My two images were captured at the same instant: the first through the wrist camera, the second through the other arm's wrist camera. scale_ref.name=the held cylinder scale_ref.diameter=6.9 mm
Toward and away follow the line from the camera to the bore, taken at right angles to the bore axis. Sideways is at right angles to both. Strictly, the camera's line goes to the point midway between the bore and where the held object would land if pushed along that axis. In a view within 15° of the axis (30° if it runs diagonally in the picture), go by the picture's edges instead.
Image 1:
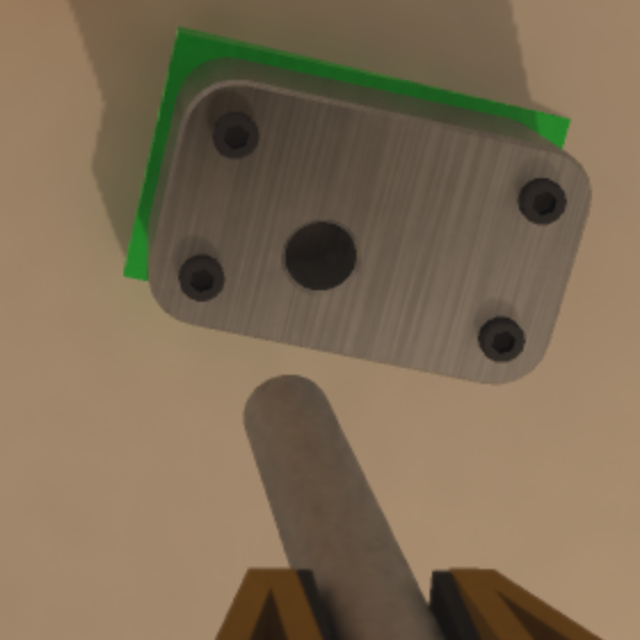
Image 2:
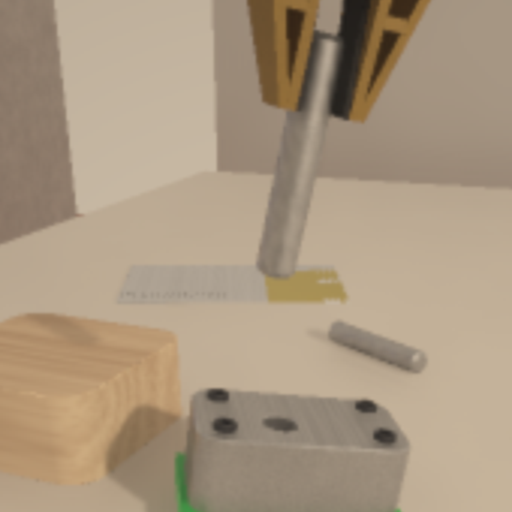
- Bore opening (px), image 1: [321, 257]
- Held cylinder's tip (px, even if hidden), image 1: [284, 409]
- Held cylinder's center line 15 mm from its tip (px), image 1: [323, 506]
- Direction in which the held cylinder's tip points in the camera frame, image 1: [-0.10, -0.25, 0.96]
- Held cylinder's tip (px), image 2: [274, 274]
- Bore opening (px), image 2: [280, 422]
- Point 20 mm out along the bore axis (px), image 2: [295, 325]
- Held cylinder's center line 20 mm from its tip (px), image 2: [299, 155]
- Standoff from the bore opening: 30.0 mm
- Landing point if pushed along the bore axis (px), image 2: [252, 430]
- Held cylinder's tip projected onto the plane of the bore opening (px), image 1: [252, 288]
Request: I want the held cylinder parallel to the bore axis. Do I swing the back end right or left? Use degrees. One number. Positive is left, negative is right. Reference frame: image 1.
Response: +3
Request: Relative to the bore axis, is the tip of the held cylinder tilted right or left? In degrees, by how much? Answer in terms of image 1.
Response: 3° left
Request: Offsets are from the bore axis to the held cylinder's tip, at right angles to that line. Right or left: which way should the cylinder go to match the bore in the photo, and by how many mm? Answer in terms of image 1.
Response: Right, 7.7 mm
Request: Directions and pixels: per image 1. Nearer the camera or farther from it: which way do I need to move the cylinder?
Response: Nearer the camera.
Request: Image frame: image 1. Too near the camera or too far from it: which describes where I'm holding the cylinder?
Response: Too far from it.
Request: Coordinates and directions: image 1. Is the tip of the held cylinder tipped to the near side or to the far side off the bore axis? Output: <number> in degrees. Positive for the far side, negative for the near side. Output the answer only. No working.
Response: -3
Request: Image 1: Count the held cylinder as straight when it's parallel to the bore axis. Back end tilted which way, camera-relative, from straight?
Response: Away from the camera.
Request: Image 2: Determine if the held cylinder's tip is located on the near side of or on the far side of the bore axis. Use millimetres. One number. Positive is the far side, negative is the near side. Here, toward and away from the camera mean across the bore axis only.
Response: -5.8
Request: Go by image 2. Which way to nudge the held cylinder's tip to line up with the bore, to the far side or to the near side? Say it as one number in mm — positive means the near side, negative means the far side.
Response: -5.8
